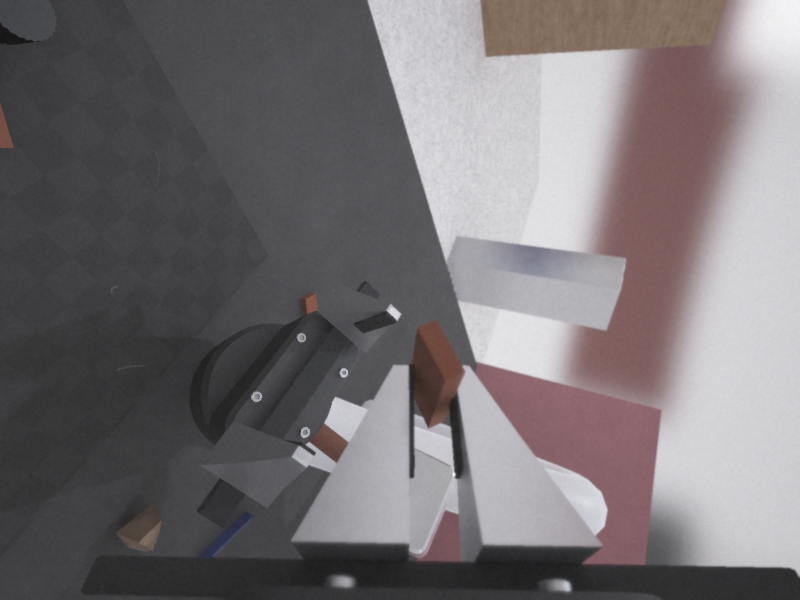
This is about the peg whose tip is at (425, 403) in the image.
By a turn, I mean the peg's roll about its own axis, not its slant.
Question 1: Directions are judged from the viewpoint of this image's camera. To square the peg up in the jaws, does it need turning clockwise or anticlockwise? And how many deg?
24.8 degrees clockwise
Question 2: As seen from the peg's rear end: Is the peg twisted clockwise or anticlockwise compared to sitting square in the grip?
Anticlockwise
